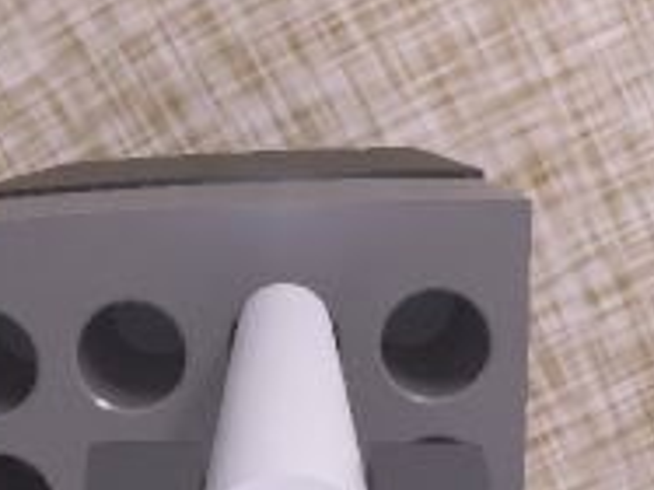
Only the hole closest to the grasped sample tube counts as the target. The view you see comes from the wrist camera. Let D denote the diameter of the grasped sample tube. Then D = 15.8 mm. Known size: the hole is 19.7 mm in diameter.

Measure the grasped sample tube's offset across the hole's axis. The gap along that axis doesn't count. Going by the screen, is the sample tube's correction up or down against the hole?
The correction is down on the screen.
